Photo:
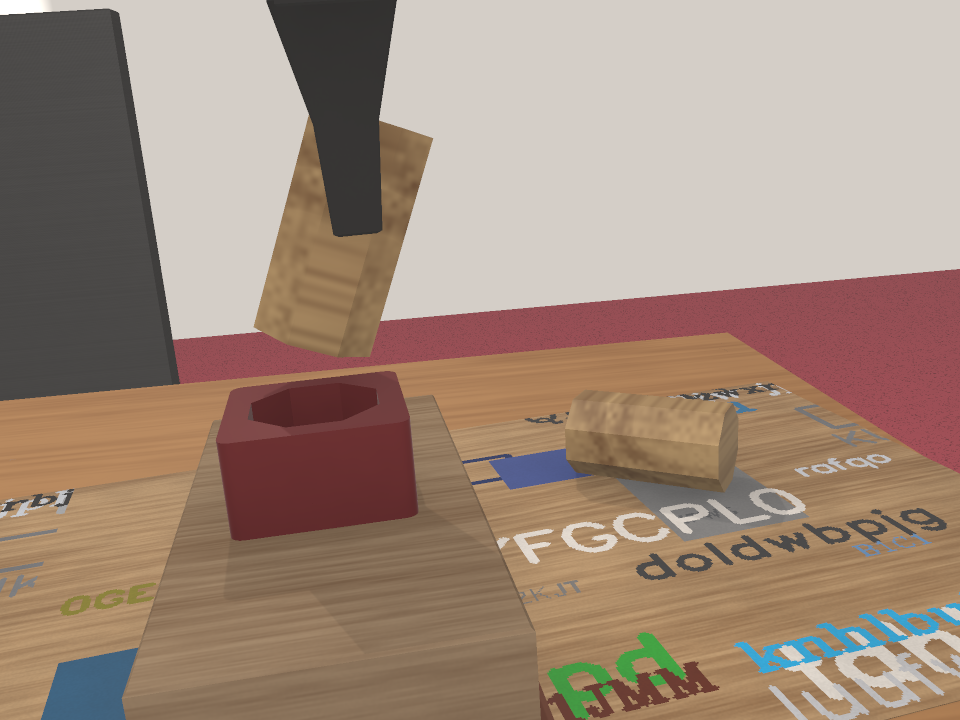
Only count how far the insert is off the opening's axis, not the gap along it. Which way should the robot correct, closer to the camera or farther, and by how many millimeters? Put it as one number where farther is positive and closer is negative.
-24.2 mm
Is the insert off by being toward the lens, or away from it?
Away from the lens, 24.2 mm.
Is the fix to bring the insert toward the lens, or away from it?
Toward the lens, 24.2 mm.
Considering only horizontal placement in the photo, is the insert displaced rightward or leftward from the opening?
It's displaced rightward.
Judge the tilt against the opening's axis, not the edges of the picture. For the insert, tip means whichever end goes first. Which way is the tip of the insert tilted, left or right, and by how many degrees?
Left, 21 degrees
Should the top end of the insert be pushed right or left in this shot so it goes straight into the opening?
Left.
